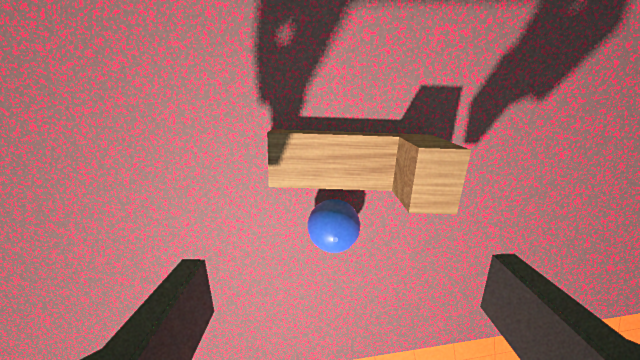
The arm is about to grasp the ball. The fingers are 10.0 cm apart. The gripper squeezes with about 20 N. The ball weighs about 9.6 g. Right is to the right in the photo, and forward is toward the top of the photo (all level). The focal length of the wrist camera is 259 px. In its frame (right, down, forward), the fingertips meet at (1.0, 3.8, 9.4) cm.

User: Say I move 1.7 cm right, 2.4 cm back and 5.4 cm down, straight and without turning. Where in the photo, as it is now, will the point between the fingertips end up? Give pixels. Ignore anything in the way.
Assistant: (365, 251)

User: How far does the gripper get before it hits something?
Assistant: All the way

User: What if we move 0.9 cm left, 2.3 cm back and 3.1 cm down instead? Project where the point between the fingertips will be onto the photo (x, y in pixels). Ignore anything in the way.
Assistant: (321, 276)
